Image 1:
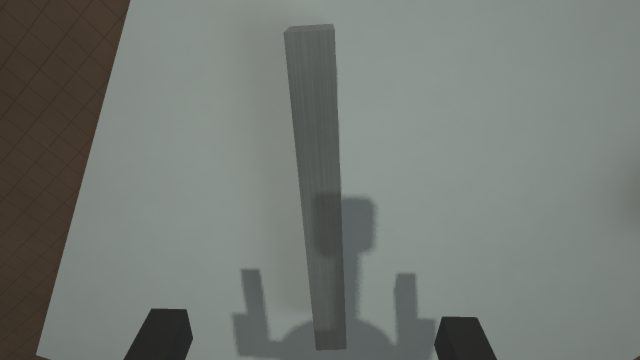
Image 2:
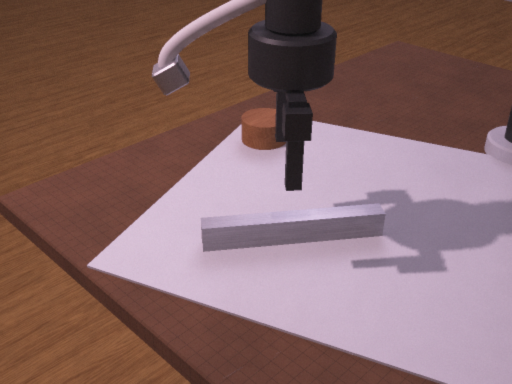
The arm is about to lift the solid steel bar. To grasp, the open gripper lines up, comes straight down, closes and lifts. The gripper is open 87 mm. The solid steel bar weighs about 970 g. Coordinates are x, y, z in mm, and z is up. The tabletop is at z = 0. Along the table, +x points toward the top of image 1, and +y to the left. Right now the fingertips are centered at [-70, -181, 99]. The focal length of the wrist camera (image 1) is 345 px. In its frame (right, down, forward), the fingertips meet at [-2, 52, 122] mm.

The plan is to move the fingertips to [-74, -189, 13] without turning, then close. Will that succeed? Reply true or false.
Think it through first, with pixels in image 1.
Open fingertips: [255, 202] and [406, 207]
Their height above the table: 13 mm
Way in: clear.
The fingers overlap it by 17 mm from their tips.
Width at the pads: 21 mm
Once gripped, the pads press on it head-on.
Weight: about 970 g
Center of mass: [323, 215], 6 mm horizontally from the middle of where it's gripped
The pads can hold that.
Answer: true
